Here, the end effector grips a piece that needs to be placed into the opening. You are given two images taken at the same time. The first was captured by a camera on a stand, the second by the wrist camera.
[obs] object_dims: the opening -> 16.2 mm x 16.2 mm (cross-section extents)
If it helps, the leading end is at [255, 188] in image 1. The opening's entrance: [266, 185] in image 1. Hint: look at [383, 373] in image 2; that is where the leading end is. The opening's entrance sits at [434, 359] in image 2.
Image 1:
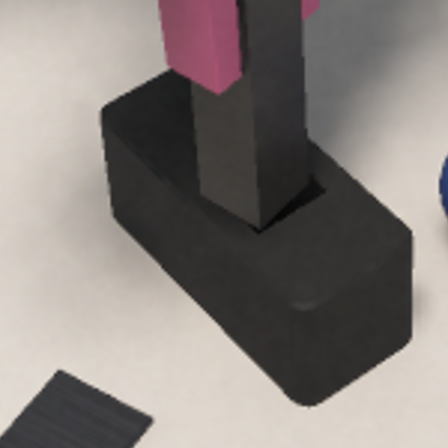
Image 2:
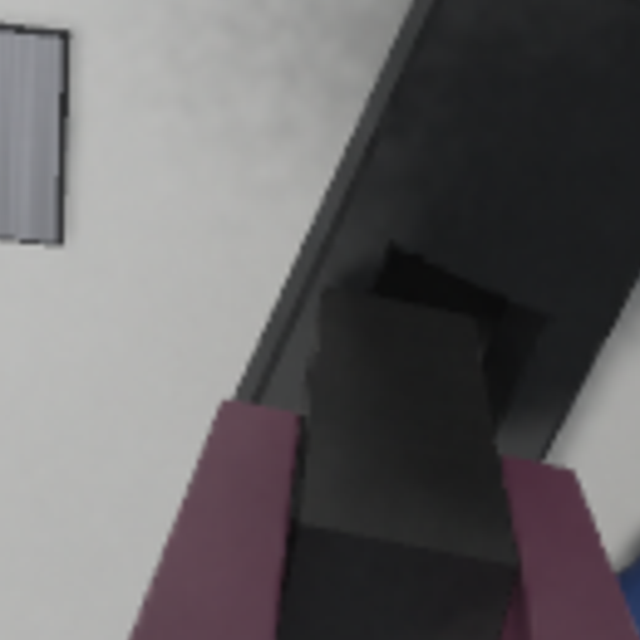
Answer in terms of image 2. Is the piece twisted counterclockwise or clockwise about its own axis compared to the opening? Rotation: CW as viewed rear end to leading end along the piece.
counterclockwise

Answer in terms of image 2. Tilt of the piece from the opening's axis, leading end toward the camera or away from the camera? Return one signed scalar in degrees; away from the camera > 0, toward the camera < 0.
0

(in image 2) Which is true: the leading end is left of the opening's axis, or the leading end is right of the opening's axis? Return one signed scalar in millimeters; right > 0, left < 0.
-4.9

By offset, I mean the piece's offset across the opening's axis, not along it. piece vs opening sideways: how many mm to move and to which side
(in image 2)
4.9 mm, right
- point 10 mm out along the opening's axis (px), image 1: [264, 148]
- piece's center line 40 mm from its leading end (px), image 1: [244, 29]
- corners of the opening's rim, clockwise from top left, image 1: [206, 181], [274, 141], [327, 189], [258, 231]
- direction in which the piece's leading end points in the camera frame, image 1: [0.02, 0.77, 0.64]
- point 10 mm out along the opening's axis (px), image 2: [437, 388]
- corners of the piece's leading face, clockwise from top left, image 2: [322, 284], [473, 316], [441, 459], [294, 429]
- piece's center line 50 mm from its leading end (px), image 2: [385, 559]
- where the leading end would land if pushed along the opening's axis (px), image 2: [383, 362]
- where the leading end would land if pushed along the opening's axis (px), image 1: [256, 203]

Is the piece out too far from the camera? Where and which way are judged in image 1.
No

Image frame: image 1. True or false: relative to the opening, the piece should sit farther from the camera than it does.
True
